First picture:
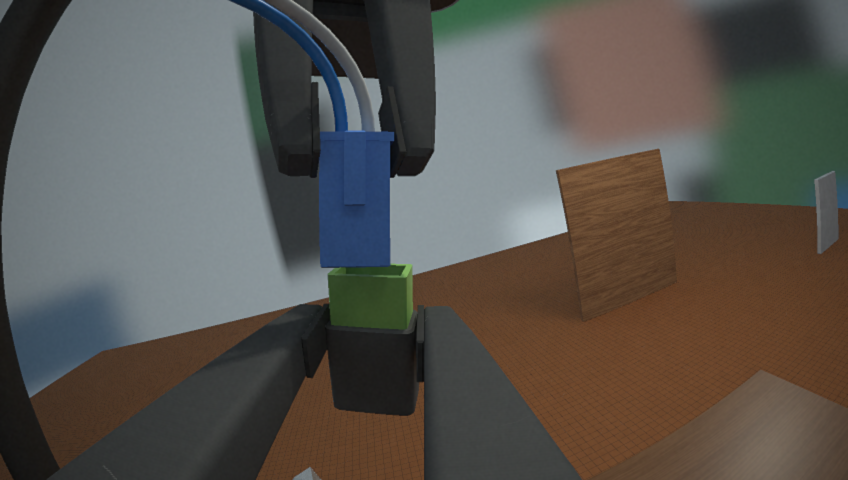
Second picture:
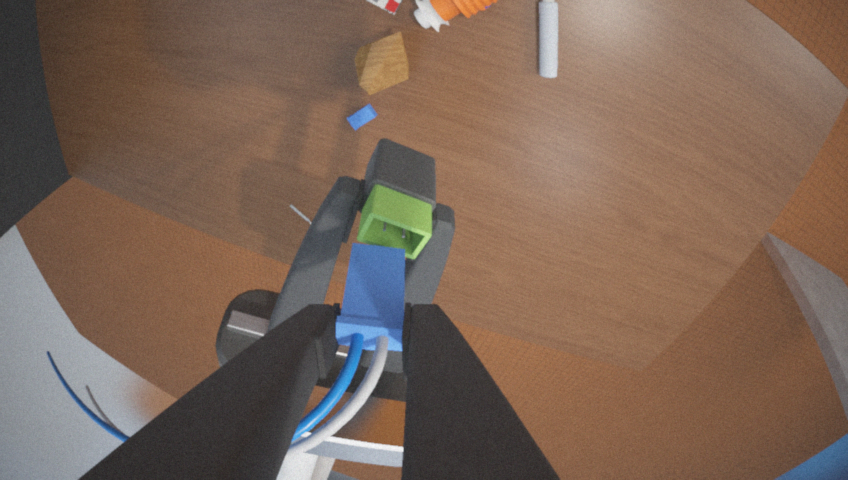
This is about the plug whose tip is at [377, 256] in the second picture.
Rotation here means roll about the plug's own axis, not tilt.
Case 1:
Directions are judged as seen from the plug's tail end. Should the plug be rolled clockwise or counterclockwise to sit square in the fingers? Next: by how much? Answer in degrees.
counterclockwise, 11 deg

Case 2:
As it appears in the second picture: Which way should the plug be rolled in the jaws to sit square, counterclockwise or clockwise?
counterclockwise

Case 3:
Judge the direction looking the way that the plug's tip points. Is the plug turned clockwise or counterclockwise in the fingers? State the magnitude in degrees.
clockwise, 11 deg
